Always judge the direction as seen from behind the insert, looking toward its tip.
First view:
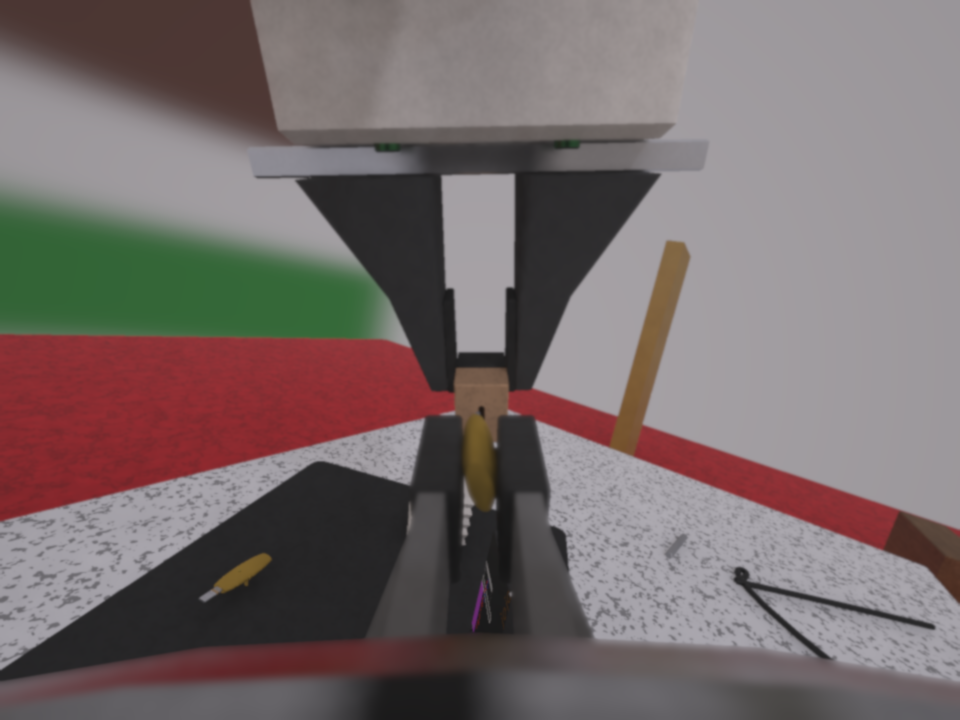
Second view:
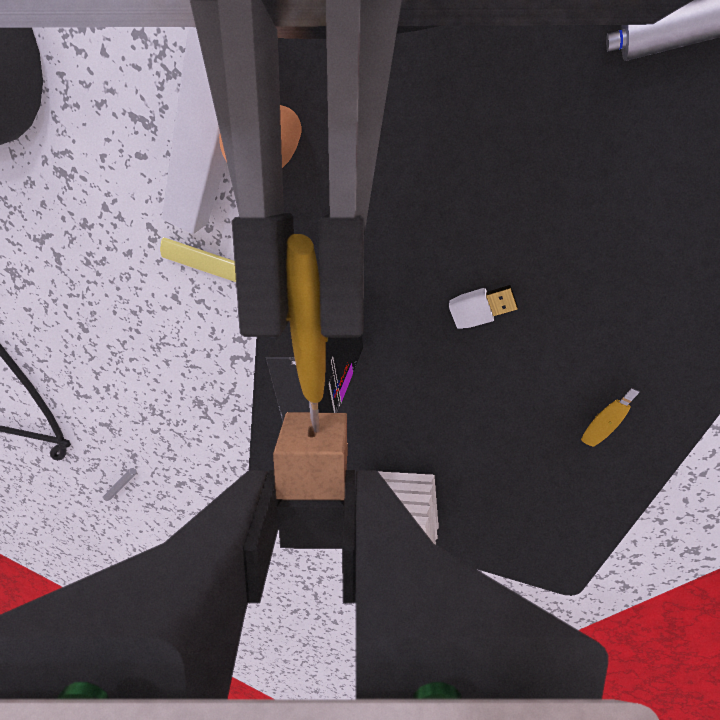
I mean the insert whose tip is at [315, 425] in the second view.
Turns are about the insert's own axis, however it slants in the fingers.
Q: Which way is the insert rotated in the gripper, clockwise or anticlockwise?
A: Anticlockwise
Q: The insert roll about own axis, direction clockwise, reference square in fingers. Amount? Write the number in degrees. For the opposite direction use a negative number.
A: -16
